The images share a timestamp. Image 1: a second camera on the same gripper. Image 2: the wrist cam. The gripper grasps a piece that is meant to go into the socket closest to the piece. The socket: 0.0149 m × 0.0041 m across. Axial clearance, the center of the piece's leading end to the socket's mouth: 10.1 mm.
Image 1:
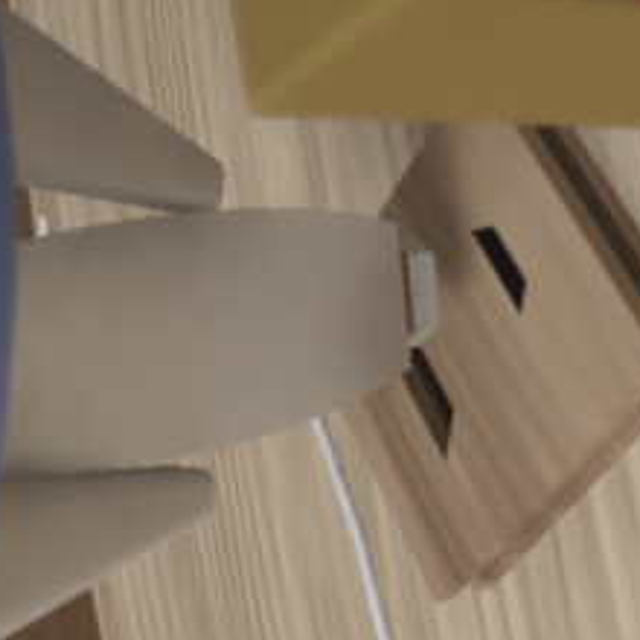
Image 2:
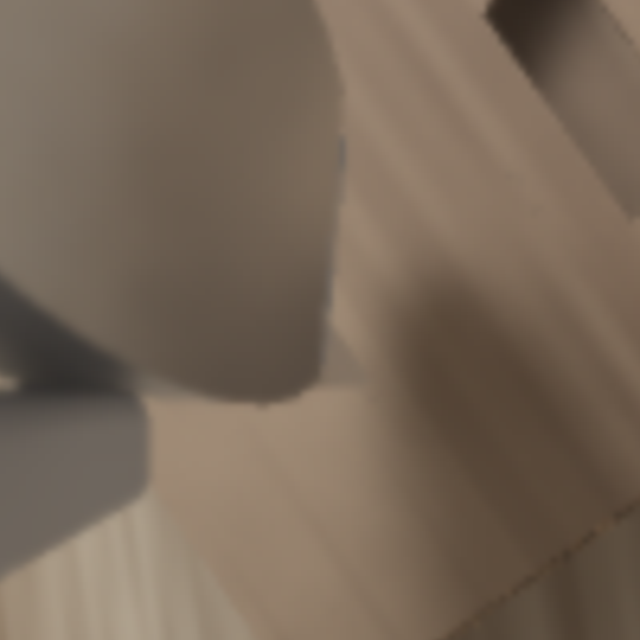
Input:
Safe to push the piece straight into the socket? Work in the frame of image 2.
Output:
No. Tilt the piece's back end 5° right and 4° toward the bottom of the picture, pivoting on its tip. Turn it 39° counterclockwise, as seen from its back end. Shift the piece 3 mm left and 3 mm toward the bottom of the picture. Then slide it straight in.
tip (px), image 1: (427, 289)
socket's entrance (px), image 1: (502, 262)
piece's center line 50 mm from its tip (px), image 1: (81, 348)
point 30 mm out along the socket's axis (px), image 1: (307, 274)
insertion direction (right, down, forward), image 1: [0.77, -0.11, 0.62]
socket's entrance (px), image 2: (285, 309)
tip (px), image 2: (308, 252)
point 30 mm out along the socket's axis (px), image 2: (185, 264)
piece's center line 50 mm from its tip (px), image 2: (19, 65)
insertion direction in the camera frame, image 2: [0.04, 0.11, 0.99]
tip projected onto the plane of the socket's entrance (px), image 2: (335, 268)
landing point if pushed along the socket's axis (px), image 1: (488, 285)
